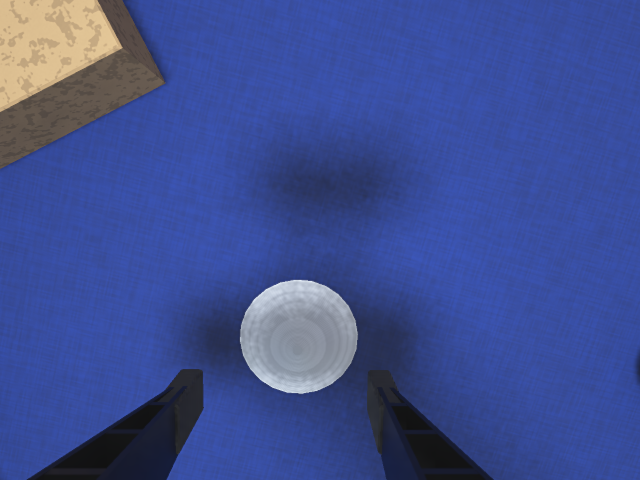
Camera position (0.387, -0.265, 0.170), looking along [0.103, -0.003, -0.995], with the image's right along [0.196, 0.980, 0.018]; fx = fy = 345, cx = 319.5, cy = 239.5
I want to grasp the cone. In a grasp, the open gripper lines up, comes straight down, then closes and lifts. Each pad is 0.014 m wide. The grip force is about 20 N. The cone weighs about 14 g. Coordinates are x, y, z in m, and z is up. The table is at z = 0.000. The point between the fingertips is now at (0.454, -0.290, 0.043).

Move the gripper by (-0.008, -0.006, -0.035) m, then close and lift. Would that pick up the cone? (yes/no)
no
